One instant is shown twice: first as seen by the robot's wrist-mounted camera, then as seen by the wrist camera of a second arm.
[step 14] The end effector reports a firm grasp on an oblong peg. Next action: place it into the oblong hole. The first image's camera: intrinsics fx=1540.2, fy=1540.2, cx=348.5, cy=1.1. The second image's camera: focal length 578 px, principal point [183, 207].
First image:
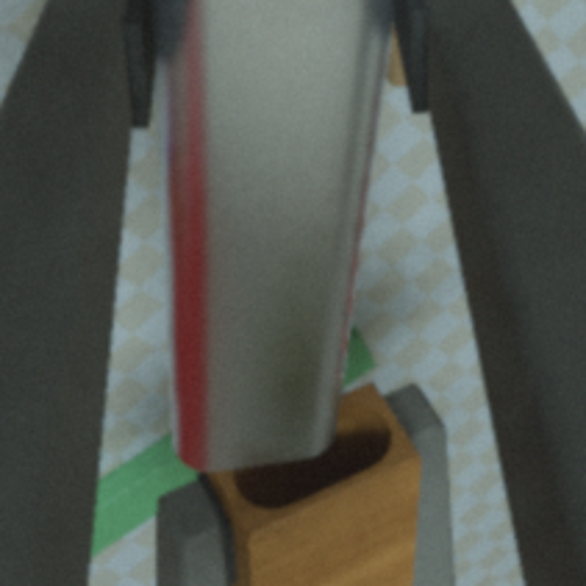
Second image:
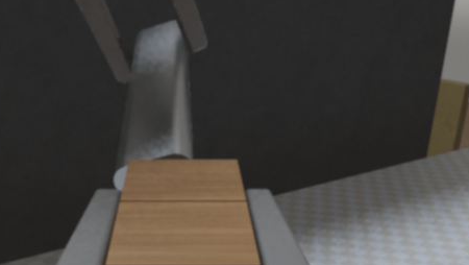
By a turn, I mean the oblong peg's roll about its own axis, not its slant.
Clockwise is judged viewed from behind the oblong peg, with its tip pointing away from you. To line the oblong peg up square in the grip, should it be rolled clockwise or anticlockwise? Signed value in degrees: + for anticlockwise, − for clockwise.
-6
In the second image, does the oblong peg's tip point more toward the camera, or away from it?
toward
